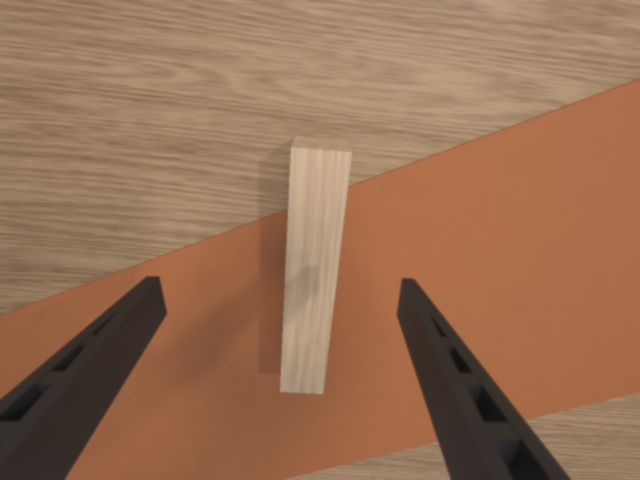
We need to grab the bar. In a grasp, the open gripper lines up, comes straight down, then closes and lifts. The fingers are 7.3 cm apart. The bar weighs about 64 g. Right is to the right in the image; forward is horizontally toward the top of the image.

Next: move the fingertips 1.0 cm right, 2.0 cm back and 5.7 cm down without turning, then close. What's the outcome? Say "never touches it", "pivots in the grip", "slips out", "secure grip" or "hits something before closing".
secure grip

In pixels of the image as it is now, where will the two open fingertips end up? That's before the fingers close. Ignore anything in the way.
[240, 263] and [390, 265]

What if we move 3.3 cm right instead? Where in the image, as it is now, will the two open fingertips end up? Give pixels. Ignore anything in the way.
[269, 294] and [503, 296]
